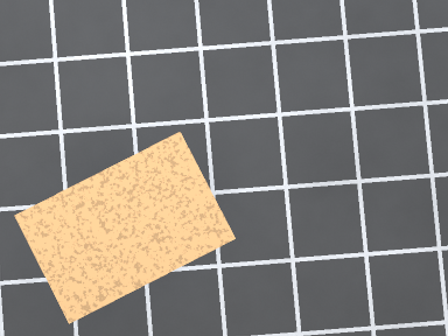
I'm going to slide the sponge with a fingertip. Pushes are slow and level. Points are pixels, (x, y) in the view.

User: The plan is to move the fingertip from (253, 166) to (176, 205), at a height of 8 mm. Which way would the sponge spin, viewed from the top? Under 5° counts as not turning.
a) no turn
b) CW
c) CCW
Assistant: a
